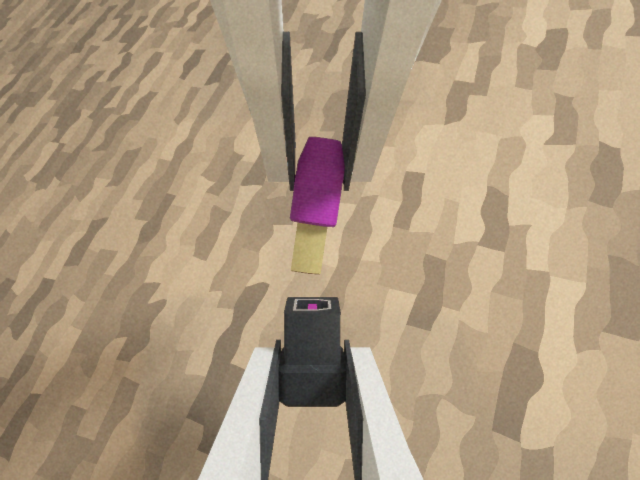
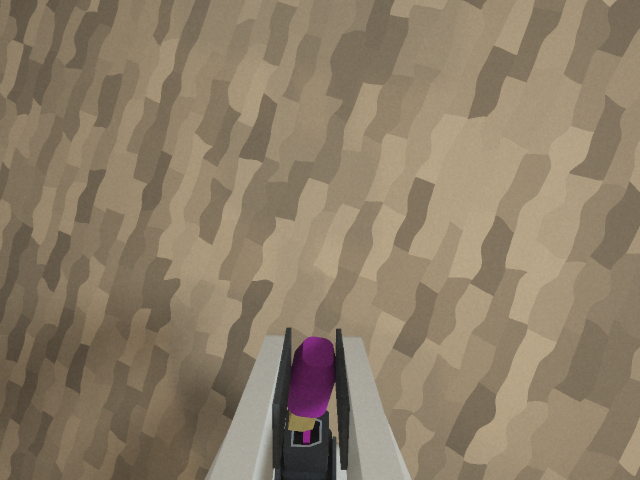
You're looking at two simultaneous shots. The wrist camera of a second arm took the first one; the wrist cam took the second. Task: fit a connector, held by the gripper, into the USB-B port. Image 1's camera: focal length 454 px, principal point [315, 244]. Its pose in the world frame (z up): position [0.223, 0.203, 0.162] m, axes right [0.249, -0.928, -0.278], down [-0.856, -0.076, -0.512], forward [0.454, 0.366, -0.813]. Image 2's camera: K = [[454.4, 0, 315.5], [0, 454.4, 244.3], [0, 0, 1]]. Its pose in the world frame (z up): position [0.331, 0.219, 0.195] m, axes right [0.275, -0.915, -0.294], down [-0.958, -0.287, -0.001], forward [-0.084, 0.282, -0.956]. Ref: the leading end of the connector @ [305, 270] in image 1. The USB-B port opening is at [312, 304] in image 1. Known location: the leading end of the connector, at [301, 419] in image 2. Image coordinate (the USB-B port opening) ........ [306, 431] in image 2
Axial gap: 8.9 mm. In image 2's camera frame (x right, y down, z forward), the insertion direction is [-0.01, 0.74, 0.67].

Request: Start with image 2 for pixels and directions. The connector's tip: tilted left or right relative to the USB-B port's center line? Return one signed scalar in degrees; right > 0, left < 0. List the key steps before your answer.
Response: Tip at [301, 419]
30 mm back along its center line: [316, 357]
If it were straight, that would be at [299, 362]
The difference has a component of 17.4 px right
At about 3.9 px/mm, that's 17.4 / 3.9 = 4.5 mm
Its rear end leans asin(4.5 / 30) = 9° that way, so its tip points left
Answer: -9
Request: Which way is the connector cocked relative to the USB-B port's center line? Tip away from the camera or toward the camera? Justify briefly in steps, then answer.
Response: Tip at [301, 419]
30 mm back along its center line: [316, 357]
If it were straight, that would be at [299, 362]
The difference has a component of 5.3 px away from the camera
At about 3.34 px/mm, that's 5.3 / 3.34 = 1.6 mm
Its rear end leans asin(1.6 / 30) = 3° that way, so its tip points toward the camera
Answer: toward
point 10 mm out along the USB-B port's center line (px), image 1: [312, 266]
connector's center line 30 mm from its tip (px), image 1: [323, 150]
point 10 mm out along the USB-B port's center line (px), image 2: [306, 415]
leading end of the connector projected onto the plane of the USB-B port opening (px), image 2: [301, 433]
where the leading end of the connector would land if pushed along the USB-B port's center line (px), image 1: [306, 305]
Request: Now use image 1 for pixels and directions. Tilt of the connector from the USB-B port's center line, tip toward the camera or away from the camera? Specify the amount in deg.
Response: toward, 4°
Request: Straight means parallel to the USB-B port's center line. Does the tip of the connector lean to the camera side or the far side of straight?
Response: It leans to the camera side, by 4°.
